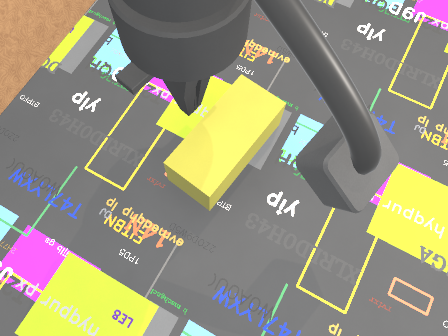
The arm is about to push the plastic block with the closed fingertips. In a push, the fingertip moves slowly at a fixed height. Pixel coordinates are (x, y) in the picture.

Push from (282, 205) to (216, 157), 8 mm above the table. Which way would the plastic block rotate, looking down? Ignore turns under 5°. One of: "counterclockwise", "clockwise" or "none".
clockwise
